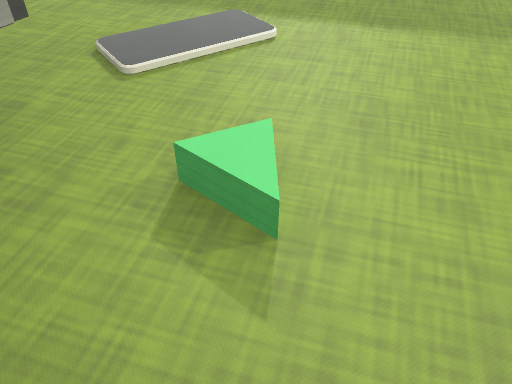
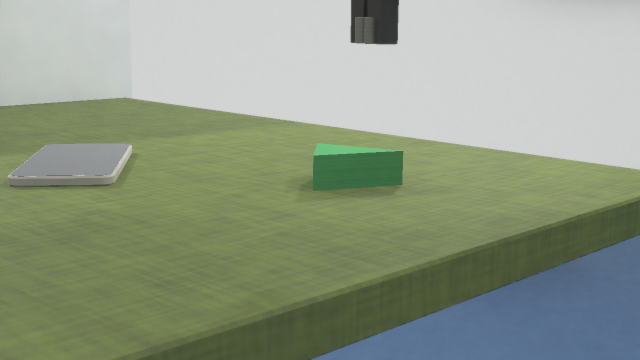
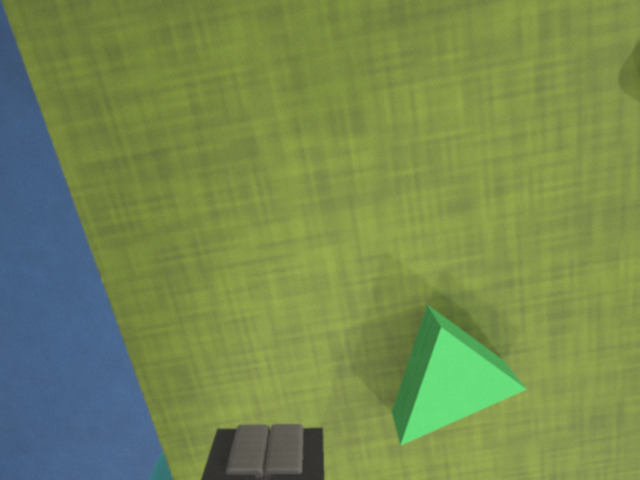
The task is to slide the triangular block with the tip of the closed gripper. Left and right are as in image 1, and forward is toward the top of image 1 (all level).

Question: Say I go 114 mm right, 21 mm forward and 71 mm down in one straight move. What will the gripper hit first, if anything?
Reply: Nothing
